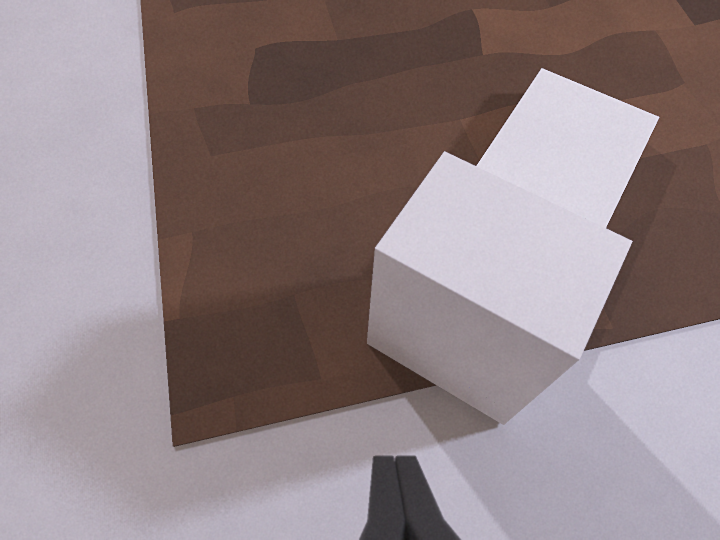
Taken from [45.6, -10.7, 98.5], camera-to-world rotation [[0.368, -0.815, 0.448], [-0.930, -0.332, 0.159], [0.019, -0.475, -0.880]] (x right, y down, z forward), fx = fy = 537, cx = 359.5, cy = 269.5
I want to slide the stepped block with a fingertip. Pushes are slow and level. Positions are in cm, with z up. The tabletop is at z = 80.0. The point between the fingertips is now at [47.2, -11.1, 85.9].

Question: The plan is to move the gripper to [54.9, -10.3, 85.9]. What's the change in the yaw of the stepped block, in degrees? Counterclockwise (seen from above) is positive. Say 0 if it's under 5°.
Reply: -14

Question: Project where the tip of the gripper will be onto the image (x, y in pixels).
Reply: [457, 210]
